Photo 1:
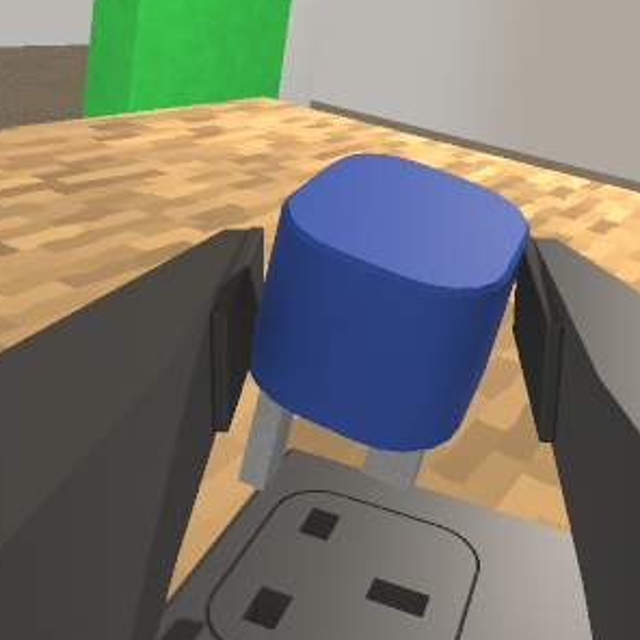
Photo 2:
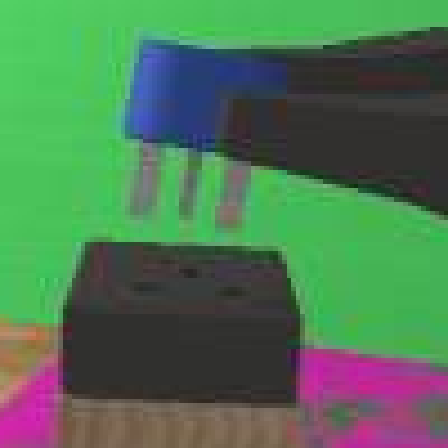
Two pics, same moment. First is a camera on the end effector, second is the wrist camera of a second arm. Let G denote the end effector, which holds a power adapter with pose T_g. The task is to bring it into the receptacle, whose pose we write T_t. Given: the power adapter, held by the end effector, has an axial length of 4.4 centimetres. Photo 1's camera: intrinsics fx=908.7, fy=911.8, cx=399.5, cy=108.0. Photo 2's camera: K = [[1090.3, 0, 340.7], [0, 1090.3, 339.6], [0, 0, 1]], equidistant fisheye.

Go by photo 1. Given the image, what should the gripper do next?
Swing the power adapter's top 6° left and 8° away from the camera, pivoting on its tip. Shift the power adapter 4.3 mm right and 4.0 mm towards the camera. Then slide it straight in.
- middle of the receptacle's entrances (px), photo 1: (352, 581)
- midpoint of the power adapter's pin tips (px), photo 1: (344, 458)
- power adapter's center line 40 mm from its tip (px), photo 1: (407, 234)
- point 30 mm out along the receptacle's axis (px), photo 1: (381, 404)
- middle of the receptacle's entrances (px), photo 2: (191, 280)
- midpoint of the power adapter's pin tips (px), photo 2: (184, 219)
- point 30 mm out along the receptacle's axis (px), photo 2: (198, 170)
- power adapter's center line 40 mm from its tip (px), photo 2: (212, 67)
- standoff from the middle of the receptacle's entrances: 17.9 mm
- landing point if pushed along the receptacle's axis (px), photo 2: (180, 285)
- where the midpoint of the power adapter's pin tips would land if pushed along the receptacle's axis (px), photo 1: (327, 560)

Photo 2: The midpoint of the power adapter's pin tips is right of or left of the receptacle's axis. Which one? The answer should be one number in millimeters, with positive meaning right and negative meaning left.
-2.9

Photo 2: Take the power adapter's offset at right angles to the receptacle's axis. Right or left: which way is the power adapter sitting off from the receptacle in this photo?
left
